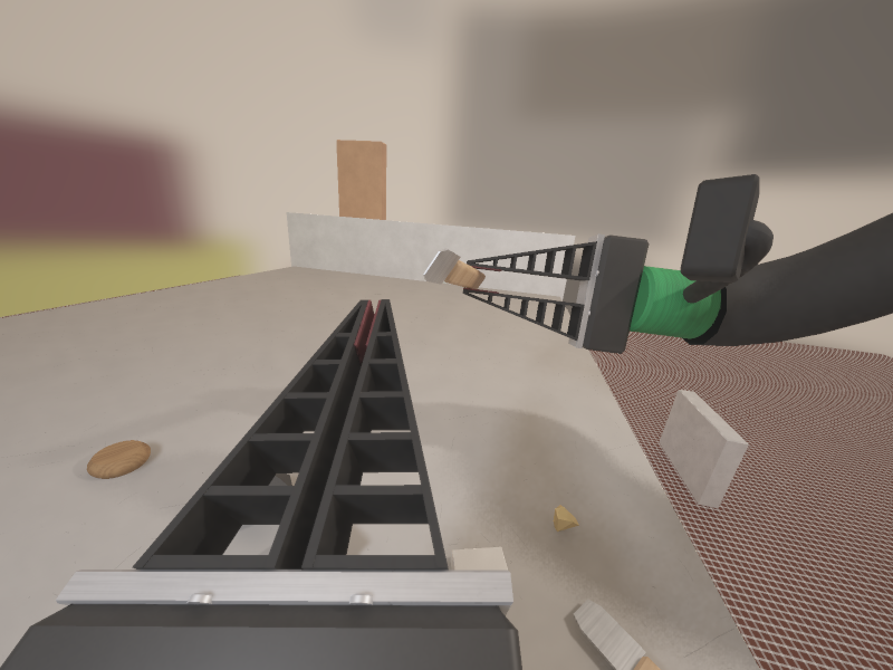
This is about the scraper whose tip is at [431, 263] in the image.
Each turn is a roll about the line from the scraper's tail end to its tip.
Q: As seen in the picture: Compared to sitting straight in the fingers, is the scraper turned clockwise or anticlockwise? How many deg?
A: 29° clockwise
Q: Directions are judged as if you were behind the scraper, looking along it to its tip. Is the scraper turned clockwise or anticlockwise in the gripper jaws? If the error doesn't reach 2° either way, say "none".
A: Anticlockwise
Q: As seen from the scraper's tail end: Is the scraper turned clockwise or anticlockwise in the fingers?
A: Anticlockwise
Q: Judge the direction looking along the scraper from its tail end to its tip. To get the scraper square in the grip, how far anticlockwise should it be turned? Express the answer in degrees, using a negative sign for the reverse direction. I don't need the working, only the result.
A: -29
